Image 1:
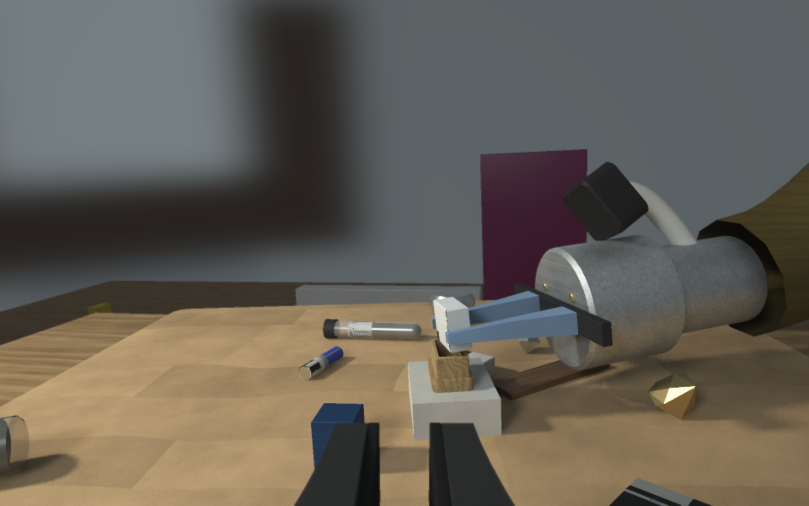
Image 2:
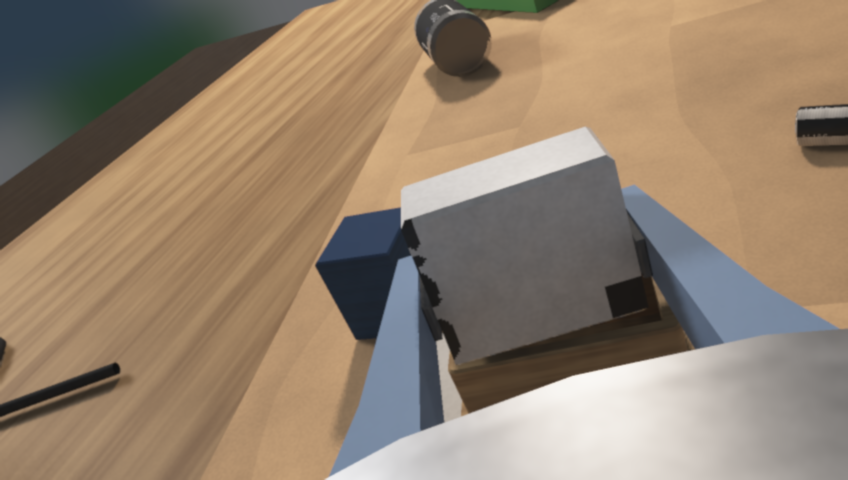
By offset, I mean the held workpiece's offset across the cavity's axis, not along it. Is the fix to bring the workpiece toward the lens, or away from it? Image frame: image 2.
Away from the lens, 3.0 mm.

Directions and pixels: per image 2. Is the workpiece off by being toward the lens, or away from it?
Toward the lens, 3.0 mm.

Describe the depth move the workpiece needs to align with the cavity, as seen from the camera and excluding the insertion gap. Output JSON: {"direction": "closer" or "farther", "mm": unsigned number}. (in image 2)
{"direction": "farther", "mm": 3.0}

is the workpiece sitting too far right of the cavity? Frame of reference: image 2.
no

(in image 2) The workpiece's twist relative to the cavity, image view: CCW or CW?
CCW

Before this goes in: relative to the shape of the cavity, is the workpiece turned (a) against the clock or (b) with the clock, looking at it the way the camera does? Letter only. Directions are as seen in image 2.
a

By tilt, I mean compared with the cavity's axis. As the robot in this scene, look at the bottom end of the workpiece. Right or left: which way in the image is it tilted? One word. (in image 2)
left

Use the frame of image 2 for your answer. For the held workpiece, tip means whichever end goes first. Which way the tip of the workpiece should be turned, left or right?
It should be turned to the right.

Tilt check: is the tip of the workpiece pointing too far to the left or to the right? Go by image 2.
left

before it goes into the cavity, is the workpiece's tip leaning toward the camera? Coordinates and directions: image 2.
yes

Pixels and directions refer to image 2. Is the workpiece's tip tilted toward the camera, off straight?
Yes.
